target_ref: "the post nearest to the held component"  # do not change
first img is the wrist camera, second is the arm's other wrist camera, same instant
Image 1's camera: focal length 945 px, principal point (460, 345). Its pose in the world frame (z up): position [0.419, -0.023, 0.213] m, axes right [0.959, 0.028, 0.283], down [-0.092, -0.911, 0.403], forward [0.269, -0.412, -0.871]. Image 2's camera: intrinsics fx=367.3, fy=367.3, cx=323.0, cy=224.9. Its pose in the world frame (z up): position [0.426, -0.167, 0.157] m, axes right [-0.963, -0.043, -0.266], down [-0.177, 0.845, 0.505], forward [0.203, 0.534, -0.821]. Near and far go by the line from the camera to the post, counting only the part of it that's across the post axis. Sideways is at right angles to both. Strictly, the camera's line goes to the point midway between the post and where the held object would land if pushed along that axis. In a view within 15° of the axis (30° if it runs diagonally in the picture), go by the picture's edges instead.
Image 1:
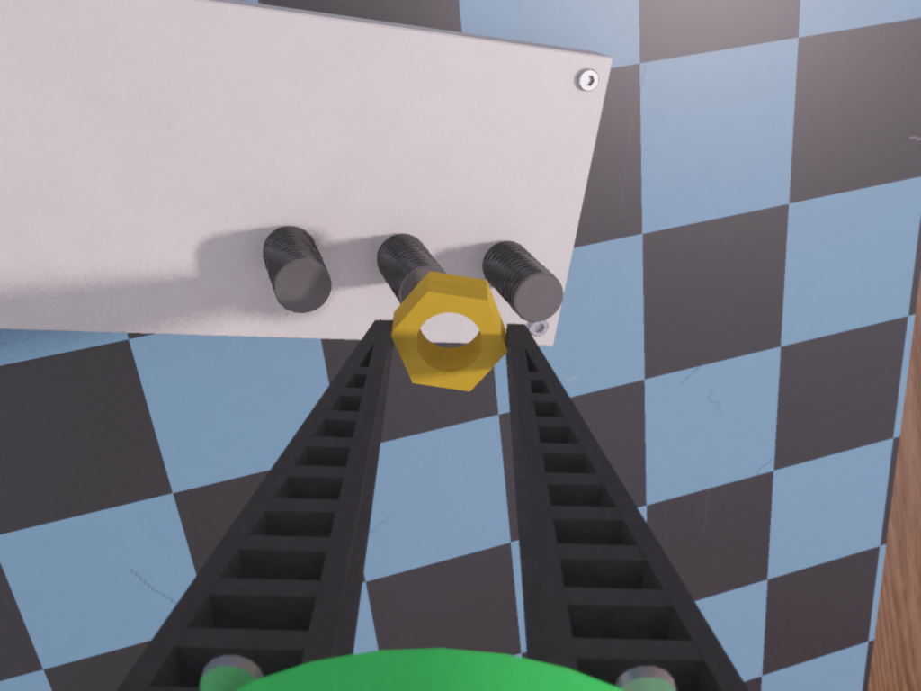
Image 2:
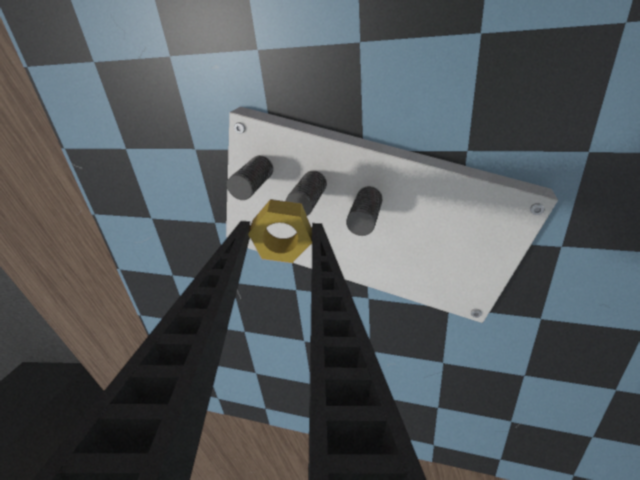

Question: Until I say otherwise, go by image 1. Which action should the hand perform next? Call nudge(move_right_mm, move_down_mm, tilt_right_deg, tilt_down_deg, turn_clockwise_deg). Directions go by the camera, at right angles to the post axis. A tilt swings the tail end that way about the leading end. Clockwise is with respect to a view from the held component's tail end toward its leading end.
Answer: nudge(-1.0, -0.1, 17, -2, 0)
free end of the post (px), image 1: (426, 292)
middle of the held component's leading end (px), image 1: (450, 319)
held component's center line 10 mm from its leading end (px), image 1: (449, 342)
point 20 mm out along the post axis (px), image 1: (452, 330)
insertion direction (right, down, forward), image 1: [-0.28, -0.40, 0.87]
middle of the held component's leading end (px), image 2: (282, 223)
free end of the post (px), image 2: (298, 205)
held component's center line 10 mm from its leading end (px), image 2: (280, 238)
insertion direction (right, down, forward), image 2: [0.27, -0.51, 0.82]
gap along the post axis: 14.9 mm
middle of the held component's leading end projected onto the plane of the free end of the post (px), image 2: (295, 205)
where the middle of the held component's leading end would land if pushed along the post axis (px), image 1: (430, 292)
